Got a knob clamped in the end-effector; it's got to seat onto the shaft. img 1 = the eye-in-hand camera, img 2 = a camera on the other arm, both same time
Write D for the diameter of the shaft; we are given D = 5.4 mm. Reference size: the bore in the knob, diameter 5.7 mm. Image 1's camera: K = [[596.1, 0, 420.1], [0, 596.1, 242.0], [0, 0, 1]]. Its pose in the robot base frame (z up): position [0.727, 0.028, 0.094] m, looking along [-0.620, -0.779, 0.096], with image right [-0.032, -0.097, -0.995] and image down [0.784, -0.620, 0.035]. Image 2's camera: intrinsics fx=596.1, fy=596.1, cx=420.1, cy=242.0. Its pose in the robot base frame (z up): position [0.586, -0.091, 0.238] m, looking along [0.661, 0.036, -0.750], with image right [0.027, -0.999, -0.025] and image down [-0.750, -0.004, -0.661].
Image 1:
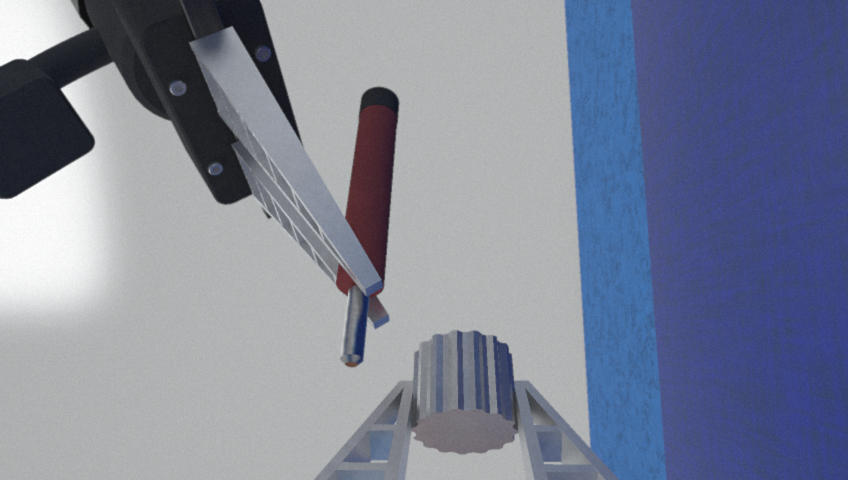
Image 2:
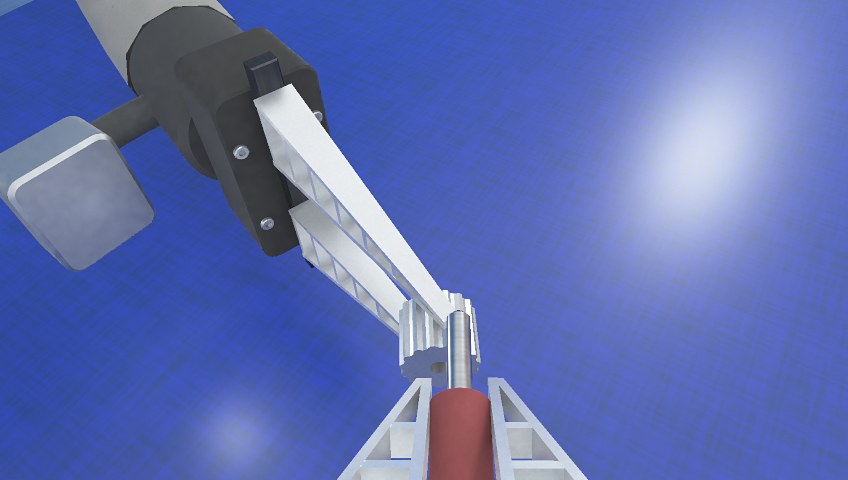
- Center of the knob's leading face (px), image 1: [462, 356]
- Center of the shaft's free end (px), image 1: [351, 364]
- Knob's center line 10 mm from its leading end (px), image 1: [463, 398]
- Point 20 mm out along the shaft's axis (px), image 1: [341, 451]
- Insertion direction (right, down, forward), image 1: [0.03, -0.78, 0.62]
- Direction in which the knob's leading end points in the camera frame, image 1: [0.03, -0.74, 0.67]
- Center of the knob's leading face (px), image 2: [440, 367]
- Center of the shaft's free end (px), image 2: [458, 313]
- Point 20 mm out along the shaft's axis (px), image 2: [457, 248]
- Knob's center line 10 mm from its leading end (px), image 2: [438, 335]
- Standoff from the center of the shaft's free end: 0.8 mm
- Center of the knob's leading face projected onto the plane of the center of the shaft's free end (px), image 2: [440, 370]
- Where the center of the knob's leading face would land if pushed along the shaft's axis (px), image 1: [462, 353]
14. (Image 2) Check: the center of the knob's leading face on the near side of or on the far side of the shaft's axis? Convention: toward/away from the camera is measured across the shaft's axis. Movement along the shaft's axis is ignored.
Far side
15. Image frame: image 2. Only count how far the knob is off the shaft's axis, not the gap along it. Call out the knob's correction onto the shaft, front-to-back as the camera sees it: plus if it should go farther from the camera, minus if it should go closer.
-25.8 mm
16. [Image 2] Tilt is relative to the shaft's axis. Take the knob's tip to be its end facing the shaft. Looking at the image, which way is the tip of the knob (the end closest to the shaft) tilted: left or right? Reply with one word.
right
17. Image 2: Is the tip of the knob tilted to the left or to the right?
The tip is tilted to the right.
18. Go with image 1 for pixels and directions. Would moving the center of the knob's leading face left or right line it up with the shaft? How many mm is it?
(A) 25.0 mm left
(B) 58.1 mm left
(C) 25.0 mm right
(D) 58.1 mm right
A
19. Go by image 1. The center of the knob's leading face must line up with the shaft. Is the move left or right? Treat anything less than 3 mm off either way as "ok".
Left
